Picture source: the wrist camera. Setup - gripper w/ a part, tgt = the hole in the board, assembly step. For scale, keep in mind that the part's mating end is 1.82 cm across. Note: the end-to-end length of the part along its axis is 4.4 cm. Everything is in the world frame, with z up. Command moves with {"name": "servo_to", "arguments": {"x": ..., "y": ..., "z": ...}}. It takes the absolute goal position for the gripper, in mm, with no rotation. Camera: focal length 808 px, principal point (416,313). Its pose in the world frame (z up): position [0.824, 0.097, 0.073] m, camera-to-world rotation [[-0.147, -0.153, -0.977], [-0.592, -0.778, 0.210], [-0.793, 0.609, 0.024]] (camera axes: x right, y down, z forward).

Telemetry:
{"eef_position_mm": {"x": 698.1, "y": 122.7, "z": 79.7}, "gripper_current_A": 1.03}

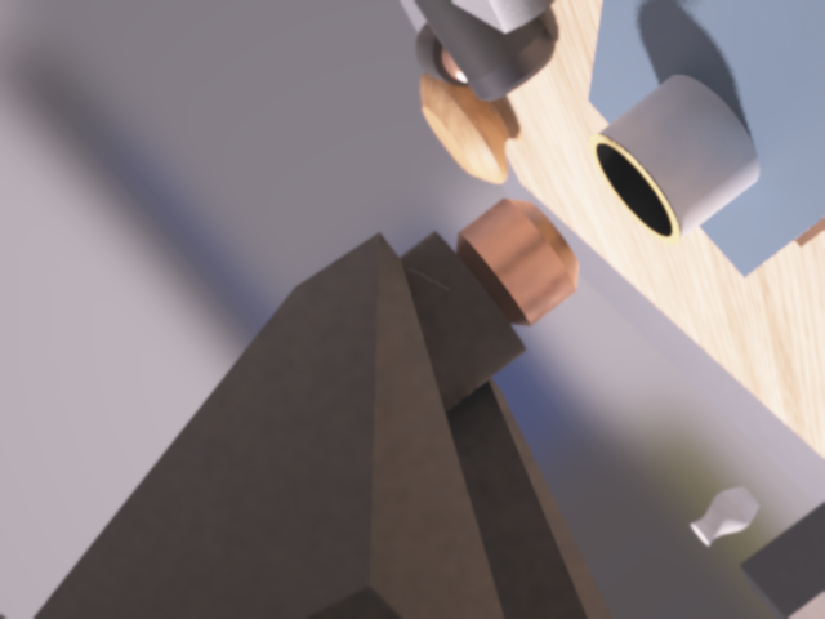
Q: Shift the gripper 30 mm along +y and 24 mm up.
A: {"name": "servo_to", "arguments": {"x": 698.1, "y": 152.7, "z": 103.7}}

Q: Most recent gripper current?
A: 1.03 A

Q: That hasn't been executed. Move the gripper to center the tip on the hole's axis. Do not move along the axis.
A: {"name": "servo_to", "arguments": {"x": 695.1, "y": 121.1, "z": 79.7}}
